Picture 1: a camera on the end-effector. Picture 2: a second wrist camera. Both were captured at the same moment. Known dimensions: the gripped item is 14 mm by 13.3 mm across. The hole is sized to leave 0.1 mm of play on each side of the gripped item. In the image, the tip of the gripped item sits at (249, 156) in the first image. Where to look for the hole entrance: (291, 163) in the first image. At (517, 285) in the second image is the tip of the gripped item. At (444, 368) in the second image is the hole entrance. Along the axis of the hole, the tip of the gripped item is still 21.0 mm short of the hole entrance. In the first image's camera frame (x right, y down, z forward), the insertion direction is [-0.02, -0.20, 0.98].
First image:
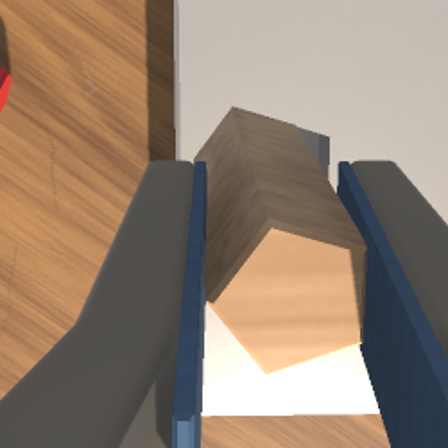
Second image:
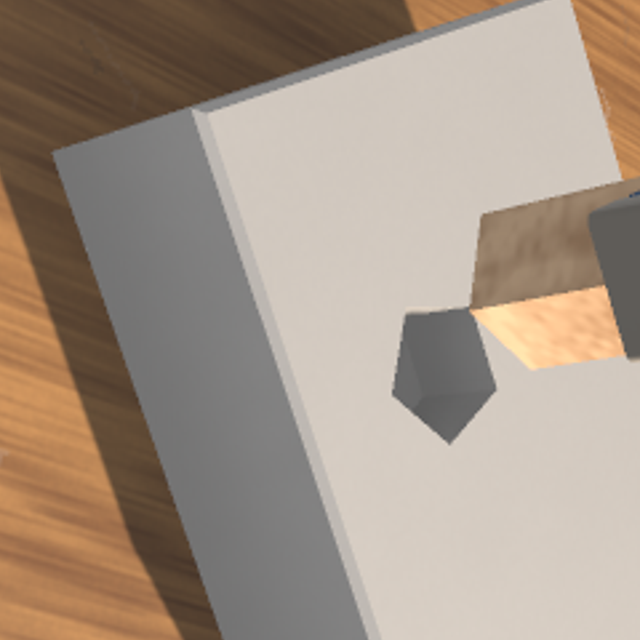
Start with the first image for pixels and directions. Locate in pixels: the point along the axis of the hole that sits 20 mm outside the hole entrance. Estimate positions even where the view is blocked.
(309, 215)
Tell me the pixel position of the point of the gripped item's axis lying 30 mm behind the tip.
(284, 264)
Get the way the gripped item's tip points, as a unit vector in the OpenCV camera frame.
[-0.06, -0.19, 0.98]
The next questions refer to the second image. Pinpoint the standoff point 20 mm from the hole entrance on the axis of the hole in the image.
(596, 350)
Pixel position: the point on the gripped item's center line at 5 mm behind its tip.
(561, 276)
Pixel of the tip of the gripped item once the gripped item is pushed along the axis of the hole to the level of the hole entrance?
(358, 310)
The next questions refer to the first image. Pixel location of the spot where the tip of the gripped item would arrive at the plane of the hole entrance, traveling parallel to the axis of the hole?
(241, 111)
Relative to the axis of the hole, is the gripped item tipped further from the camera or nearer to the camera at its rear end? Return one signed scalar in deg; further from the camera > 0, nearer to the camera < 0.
0
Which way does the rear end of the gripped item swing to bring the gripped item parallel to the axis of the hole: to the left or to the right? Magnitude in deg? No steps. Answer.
left, 3°
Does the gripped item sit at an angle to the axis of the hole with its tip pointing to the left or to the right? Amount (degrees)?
left, 3°
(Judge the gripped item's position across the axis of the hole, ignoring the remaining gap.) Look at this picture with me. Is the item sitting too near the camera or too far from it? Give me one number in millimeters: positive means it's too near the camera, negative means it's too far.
+10.6 mm
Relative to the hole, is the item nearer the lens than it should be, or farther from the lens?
Nearer
